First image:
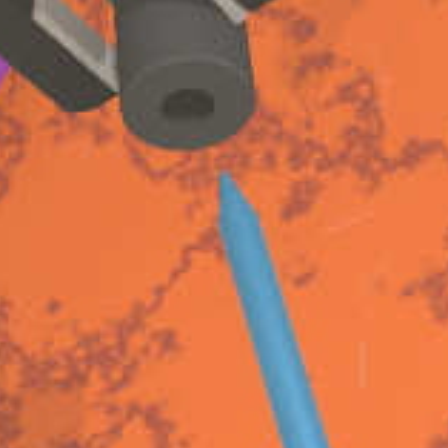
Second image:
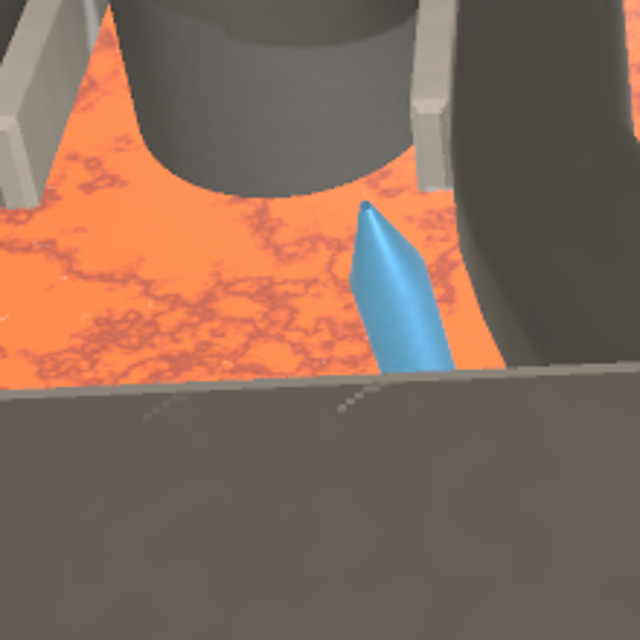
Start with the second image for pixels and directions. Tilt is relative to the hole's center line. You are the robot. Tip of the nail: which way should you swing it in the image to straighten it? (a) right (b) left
a
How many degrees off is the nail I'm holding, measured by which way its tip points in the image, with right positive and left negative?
-6°
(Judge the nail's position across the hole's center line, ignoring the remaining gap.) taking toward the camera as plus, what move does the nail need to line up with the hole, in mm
+1.4 mm
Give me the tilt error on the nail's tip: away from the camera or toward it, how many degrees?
Toward the camera, 9°
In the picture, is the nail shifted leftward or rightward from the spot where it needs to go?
It's shifted rightward.
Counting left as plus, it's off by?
-3.0 mm
